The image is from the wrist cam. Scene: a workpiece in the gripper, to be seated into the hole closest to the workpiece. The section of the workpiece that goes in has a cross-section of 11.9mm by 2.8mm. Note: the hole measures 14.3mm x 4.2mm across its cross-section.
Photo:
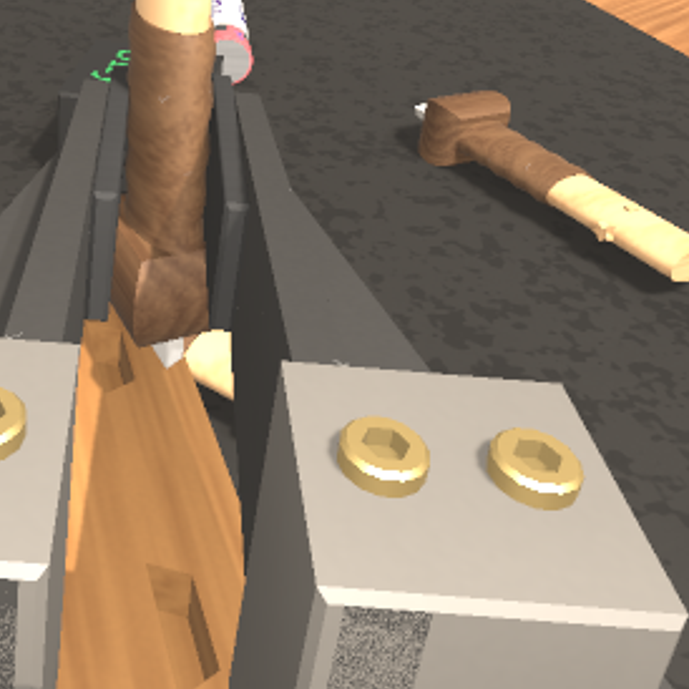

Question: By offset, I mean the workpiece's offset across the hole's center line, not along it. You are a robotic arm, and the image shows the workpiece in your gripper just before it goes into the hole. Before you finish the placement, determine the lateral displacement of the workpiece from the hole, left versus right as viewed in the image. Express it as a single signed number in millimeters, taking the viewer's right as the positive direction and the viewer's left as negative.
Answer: +6.0 mm

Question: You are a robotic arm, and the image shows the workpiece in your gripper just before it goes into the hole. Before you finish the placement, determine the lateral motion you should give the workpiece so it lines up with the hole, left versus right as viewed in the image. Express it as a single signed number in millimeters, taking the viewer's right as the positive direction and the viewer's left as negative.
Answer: -6.0 mm

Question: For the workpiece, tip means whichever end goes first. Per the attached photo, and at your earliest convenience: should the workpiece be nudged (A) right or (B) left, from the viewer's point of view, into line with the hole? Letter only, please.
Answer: B

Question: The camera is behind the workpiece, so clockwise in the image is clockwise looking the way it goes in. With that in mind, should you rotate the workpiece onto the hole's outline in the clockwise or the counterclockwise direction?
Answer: Rotate it in the clockwise direction.

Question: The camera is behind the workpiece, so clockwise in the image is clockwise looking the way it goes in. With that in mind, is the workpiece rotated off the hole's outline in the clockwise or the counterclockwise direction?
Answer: It's rotated off in the counterclockwise direction.

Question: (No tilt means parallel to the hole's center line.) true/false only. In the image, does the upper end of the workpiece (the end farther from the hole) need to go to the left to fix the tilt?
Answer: false

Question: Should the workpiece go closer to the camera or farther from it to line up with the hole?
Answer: Closer

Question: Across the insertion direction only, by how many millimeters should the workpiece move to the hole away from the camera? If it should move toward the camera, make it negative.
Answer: -3.6 mm
